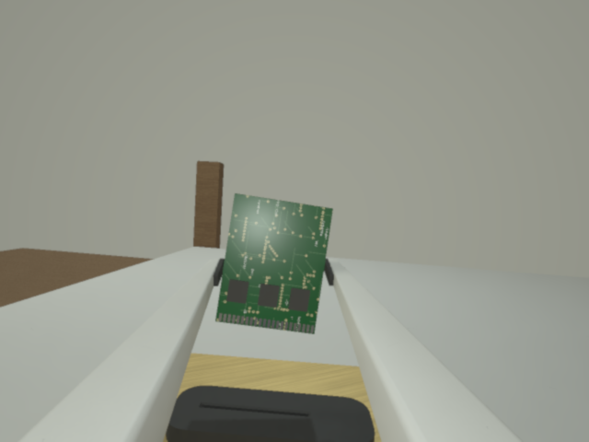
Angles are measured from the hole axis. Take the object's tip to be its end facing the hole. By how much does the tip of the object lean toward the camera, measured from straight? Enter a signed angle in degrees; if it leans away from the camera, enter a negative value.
4°

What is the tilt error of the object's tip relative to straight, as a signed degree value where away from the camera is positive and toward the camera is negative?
-4°

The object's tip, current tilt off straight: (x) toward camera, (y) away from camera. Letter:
x

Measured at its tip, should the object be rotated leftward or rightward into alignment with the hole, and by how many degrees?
Rightward, 5°

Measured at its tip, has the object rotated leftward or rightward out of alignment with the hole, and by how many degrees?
Leftward, 5°

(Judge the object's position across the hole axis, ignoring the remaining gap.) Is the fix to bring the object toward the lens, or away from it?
Toward the lens, 12.7 mm.

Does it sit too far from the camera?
Yes.

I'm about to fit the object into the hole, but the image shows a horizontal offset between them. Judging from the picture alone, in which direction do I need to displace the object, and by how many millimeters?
Left, 2.5 mm.

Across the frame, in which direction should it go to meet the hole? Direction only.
left

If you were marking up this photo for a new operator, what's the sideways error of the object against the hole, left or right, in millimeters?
Right, 2.5 mm
